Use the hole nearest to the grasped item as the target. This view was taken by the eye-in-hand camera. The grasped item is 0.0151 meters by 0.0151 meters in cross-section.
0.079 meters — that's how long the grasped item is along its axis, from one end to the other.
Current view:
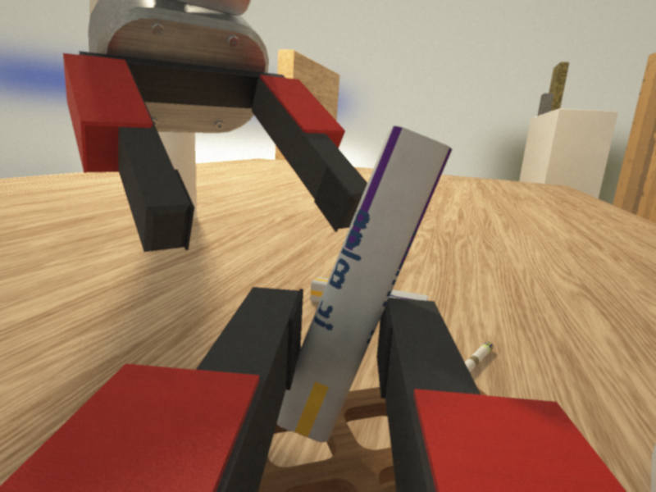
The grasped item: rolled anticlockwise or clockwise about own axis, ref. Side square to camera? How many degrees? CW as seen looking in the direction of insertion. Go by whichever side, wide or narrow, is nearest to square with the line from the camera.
anticlockwise, 7°
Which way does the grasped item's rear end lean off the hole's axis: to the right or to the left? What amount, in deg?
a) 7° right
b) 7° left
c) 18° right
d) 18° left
c
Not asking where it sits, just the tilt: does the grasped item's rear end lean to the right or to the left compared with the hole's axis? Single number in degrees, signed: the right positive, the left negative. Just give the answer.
18
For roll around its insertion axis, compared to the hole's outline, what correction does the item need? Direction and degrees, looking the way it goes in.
Counterclockwise 22°
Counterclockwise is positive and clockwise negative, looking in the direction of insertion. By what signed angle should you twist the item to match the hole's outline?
+22°
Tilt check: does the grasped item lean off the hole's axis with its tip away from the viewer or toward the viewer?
toward
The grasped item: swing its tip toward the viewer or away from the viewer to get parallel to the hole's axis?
away
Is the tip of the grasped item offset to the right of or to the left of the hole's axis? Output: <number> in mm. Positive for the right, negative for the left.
1.0
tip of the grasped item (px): (302, 419)
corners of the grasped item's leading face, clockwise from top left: (280, 395), (329, 415), (328, 446), (272, 424)
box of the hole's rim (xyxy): [259, 412, 341, 470]
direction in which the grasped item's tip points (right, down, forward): [-0.37, 0.92, 0.12]
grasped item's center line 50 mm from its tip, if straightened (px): (313, 239)
